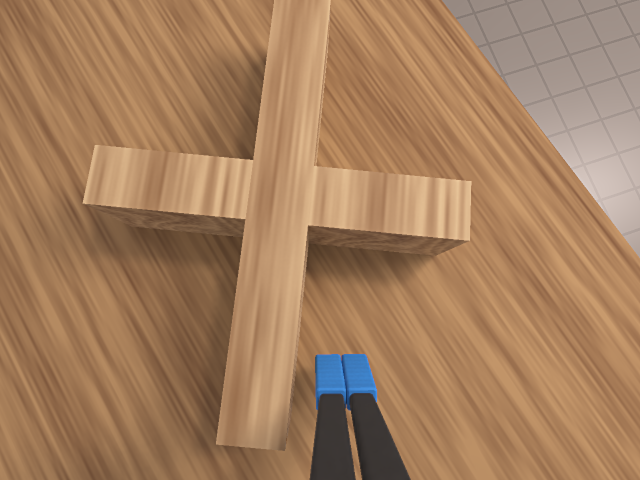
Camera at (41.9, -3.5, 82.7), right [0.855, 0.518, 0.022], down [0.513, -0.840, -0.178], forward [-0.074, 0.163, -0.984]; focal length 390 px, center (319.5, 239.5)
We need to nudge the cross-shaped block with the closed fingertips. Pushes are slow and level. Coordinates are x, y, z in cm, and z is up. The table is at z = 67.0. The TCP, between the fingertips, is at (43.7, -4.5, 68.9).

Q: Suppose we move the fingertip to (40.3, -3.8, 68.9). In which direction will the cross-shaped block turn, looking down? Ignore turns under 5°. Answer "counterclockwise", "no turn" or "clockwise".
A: clockwise
